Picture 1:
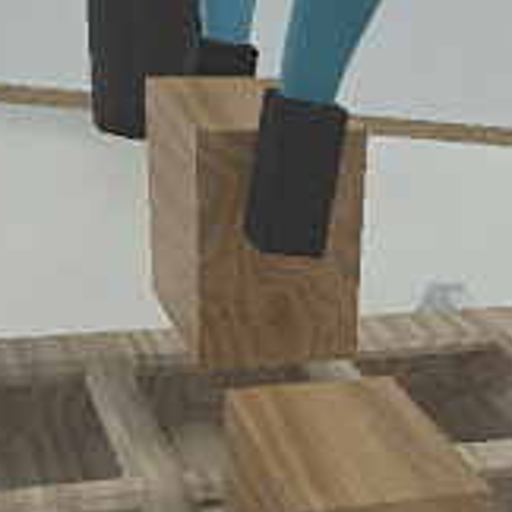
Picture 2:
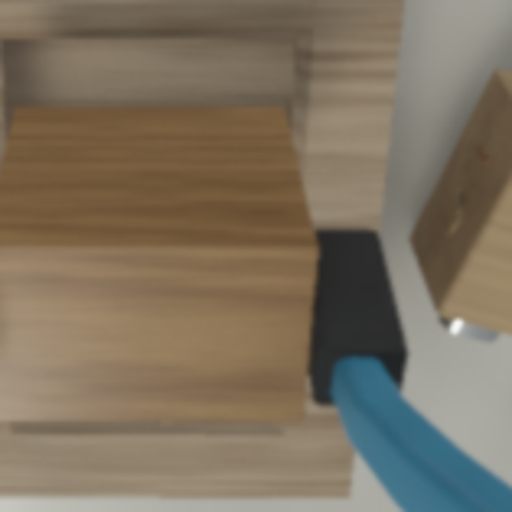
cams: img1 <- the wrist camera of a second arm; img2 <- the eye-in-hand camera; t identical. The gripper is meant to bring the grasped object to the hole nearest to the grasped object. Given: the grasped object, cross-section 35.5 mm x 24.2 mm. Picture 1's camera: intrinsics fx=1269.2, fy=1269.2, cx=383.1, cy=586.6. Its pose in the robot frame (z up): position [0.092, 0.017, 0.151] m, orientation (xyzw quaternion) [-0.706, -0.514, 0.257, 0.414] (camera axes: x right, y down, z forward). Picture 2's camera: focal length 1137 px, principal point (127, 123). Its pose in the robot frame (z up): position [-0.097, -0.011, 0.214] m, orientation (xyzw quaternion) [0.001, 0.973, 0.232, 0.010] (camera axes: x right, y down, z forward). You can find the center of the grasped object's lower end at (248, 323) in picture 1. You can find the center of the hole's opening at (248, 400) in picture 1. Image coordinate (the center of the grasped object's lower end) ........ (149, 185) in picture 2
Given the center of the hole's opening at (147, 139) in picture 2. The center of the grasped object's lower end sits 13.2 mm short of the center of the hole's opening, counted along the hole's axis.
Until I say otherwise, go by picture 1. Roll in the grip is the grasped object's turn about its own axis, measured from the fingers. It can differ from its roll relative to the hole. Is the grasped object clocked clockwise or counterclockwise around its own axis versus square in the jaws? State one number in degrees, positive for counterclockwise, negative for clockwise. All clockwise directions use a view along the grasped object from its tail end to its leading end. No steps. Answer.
0
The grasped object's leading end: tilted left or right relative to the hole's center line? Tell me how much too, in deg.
0°
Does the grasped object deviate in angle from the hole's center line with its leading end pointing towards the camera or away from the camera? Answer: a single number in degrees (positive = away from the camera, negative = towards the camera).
0
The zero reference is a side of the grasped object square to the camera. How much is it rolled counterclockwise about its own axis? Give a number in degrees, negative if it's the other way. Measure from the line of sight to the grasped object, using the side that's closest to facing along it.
15
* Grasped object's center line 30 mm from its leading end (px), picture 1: (250, 129)
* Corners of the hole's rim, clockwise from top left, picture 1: (130, 359), (301, 347), (379, 446), (182, 466)
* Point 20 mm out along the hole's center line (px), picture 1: (249, 283)
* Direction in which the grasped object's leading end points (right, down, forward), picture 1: [-0.06, 0.85, 0.53]
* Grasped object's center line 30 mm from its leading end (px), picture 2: (149, 316)
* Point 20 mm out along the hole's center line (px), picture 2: (147, 210)
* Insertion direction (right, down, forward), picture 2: [0.02, -0.45, 0.89]
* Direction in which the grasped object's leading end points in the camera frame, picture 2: [0.02, -0.45, 0.89]
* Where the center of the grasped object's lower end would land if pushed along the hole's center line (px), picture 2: (149, 140)
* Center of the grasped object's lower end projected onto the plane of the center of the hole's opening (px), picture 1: (248, 400)
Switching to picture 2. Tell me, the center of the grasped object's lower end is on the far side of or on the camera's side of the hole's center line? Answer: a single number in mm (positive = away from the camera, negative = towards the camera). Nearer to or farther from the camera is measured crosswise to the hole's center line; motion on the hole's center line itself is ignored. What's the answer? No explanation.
0.1
